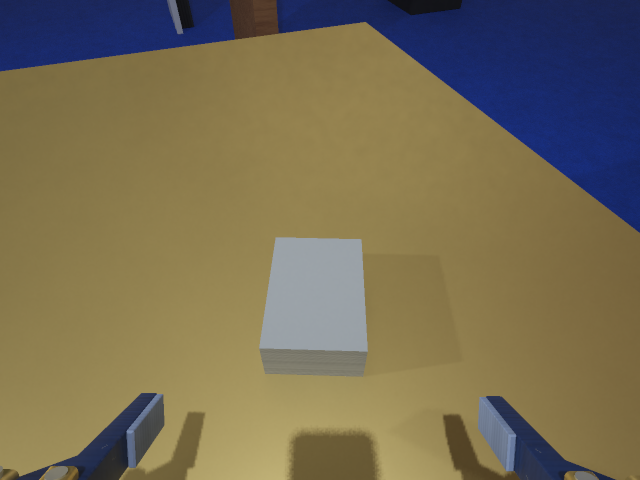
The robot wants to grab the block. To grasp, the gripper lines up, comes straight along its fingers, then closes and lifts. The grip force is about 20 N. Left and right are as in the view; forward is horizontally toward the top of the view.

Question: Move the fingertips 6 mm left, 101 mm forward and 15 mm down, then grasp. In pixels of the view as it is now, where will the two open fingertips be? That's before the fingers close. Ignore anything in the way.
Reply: (212, 227) and (407, 228)

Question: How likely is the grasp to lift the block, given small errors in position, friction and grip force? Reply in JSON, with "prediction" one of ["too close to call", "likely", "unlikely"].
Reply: {"prediction": "unlikely"}
